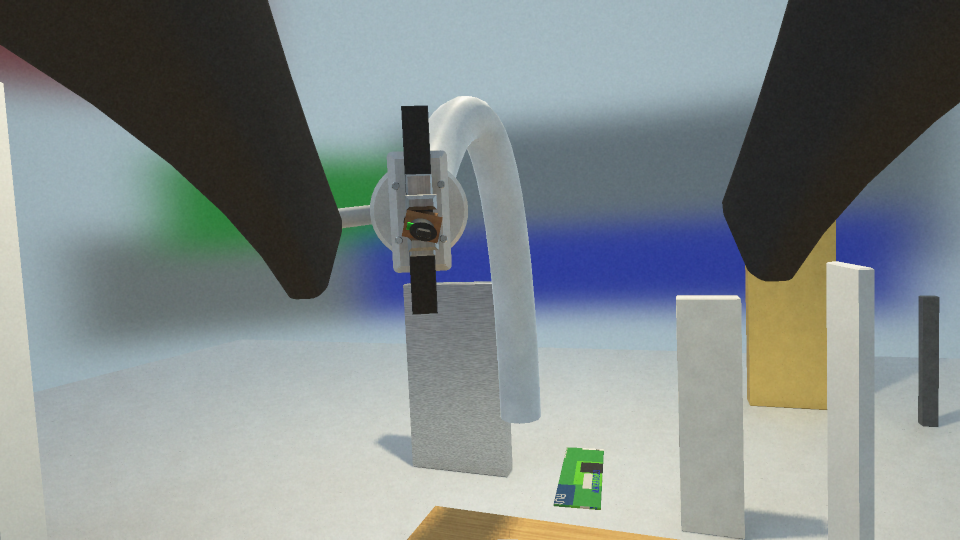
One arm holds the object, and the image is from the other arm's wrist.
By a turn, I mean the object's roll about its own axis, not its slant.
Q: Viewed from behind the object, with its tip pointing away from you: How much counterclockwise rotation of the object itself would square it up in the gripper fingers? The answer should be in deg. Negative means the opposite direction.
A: -14
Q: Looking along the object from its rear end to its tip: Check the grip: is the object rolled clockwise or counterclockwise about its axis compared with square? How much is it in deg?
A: counterclockwise, 14°
